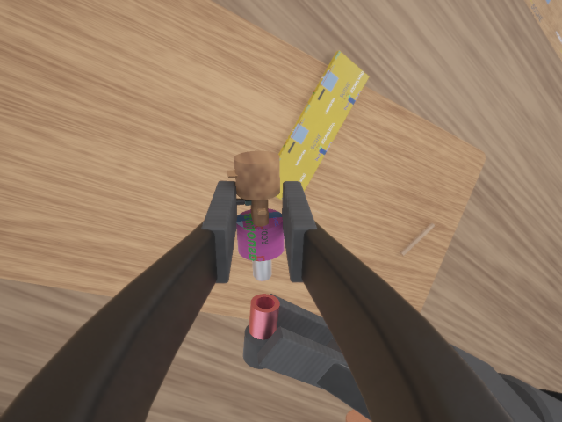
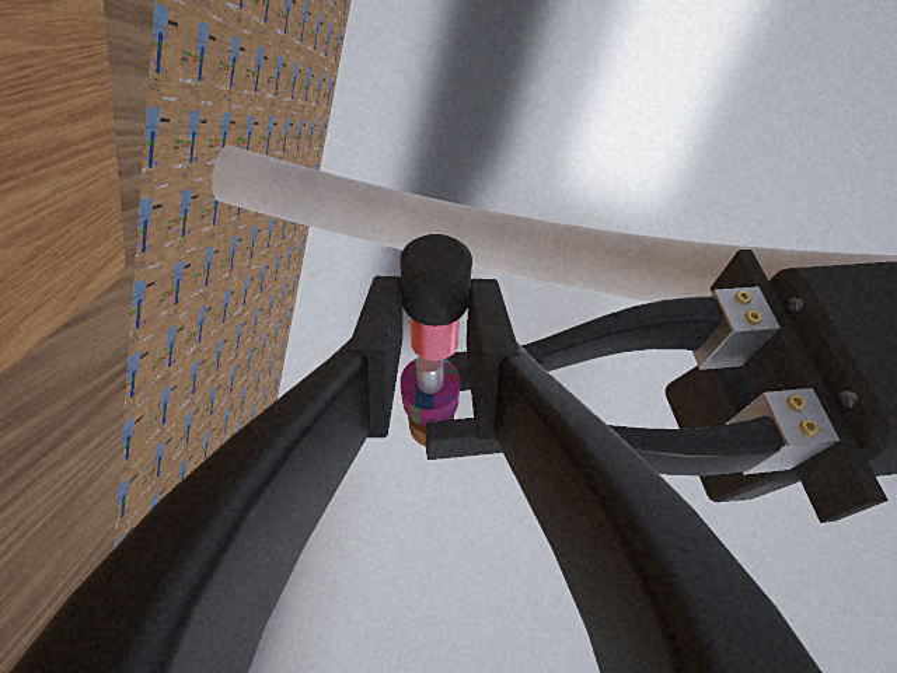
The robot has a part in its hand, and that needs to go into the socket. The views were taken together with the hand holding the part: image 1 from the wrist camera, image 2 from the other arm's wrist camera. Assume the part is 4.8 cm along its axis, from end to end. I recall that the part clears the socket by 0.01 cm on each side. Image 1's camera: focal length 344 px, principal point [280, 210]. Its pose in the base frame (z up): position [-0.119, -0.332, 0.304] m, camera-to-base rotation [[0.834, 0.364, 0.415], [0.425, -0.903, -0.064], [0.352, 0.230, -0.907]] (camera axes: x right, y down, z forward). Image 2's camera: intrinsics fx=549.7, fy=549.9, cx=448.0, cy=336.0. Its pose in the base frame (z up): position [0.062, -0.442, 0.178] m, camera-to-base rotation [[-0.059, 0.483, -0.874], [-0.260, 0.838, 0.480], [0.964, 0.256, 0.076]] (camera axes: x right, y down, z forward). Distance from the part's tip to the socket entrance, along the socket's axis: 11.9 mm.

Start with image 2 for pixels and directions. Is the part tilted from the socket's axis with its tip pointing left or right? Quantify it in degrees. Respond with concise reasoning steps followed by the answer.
Tip at [429, 361]
30 mm back along its center line: [430, 405]
If it were straight, that would be at [428, 416]
The difference has a component of 1.7 px right
At about 3.25 px/mm, that's 1.7 / 3.25 = 0.5 mm
Its tail end leans asin(0.5 / 30) = 1° that way, so its tip points left
Answer: left, 1 deg
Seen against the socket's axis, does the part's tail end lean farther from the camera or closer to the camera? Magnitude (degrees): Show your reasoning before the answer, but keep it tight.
Tip at [429, 361]
30 mm back along its center line: [430, 405]
If it were straight, that would be at [428, 416]
The difference has a component of 10.6 px farther from the camera
At about 2.87 px/mm, that's 10.6 / 2.87 = 3.7 mm
Its tail end leans asin(3.7 / 30) = 7° that way, so its tip points closer to the camera
Answer: farther, 7 deg
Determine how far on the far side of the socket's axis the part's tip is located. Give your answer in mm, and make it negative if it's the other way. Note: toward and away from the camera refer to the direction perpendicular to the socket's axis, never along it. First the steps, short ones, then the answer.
Image 2: tip at [429, 361], socket at [434, 340]
Image 1: tip at [262, 276], socket at [265, 302]
Let g be the gap along the axis, d the offset away from image 2's camera, and s the offset to the right in image 2
s ≈ -1.1 mm
In image 2 it looks 5.5 mm out along the axis: 0.59 g - 0.81 d - 0.01 s = 5.5
In image 1 it looks -2.1 mm across the axis (right is positive): -0.98 d + 0.2 s = -2.1
Solving: g = 11.9 mm, d = 1.9 mm
Answer: 1.9
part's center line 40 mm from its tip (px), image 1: [257, 178]
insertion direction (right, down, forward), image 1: [-0.10, 0.92, 0.39]
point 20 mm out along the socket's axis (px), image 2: [433, 384]
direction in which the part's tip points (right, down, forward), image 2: [0.02, -0.49, -0.87]
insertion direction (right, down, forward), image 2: [0.04, -0.60, -0.80]
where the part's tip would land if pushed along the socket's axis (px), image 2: [430, 334]
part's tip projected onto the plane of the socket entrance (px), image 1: [260, 301]
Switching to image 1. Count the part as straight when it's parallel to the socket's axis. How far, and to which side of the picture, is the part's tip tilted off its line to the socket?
7° to the right
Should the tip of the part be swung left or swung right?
It should be swung left.
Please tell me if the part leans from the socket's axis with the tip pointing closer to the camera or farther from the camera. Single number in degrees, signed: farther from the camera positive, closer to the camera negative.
2
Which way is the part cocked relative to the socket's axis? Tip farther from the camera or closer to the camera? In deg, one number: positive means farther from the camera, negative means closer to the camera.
2
